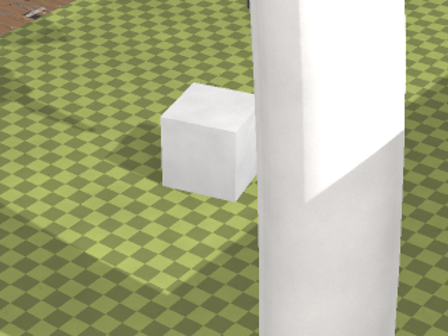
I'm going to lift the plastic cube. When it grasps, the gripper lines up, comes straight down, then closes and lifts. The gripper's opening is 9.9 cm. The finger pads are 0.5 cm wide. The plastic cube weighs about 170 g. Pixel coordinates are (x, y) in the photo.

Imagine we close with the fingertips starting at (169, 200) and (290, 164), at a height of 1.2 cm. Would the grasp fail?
Yes
